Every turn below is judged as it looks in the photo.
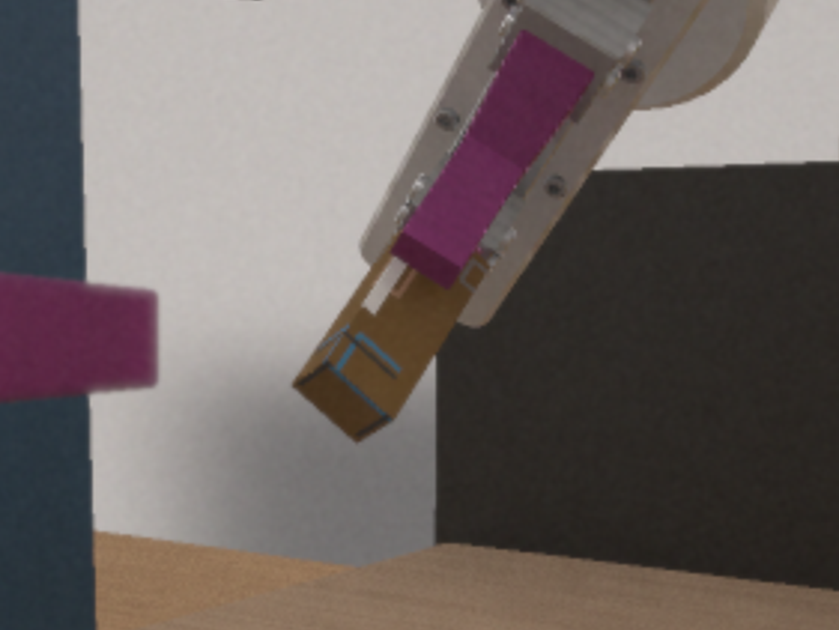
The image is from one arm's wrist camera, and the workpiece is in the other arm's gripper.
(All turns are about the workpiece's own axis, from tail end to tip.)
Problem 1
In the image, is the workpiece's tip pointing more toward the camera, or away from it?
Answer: Toward
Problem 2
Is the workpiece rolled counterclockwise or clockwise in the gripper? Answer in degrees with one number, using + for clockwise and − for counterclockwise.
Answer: 16
